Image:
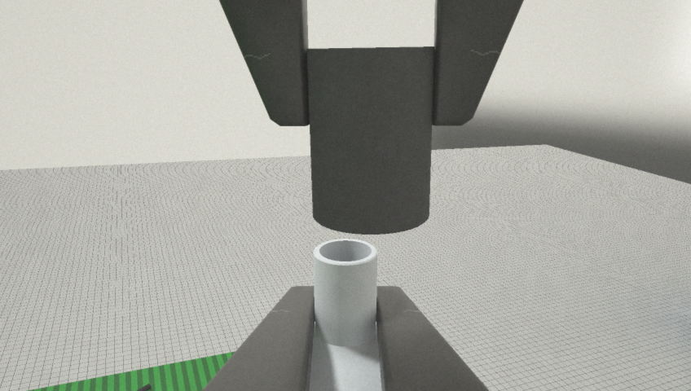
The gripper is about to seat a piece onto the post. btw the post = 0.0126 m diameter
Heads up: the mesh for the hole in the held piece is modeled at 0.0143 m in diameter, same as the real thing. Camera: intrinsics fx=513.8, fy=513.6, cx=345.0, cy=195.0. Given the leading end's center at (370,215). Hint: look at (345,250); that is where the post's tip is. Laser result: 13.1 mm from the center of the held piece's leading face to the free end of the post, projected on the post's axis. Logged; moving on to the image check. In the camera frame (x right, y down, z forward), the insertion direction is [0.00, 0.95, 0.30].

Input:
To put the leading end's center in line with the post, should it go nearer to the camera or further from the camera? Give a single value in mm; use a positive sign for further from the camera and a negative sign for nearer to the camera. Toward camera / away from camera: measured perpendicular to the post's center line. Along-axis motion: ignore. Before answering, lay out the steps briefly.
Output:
Leading end at (370,215), post at (345,250)
Gap along the axis ≈ 13.1 mm
Pushed straight on, it lands at (369,289)
Its miss has a component of 38.3 px nearer to the camera
Scale that way ≈ 2.4 px/mm
Offset = 38.3 / 2.4 = 16.0 mm
So: 16.0
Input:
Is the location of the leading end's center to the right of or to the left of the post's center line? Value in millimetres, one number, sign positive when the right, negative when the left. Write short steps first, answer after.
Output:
Leading end at (370,215), post at (345,250)
Gap along the axis ≈ 13.1 mm
Pushed straight on, it lands at (369,289)
Its miss has a component of 24.2 px to the right
Scale that way ≈ 5.53 px/mm
Offset = 24.2 / 5.53 = 4.4 mm
So: 4.4
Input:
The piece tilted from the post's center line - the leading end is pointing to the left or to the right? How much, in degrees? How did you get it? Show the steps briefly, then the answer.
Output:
Leading end at (370,215)
20 mm back along its center line: (370,86)
If it were straight, that would be at (372,86)
The difference has a component of 2.3 px to the left
At about 6.8 px/mm, that's 2.3 / 6.8 = 0.3 mm
Its rear end leans asin(0.3 / 20) = 1° that way, so its leading end points to the right
So: 1 degree right
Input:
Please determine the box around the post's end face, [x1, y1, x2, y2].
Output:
[313, 238, 377, 264]
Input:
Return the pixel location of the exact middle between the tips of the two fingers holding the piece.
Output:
(370,124)
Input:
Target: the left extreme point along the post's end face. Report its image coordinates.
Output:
(313,250)
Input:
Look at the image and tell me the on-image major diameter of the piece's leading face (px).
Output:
116
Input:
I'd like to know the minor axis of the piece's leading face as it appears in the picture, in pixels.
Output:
36
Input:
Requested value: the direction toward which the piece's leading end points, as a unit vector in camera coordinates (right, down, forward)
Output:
[0.02, 0.96, 0.28]
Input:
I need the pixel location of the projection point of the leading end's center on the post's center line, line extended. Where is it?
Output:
(345,186)
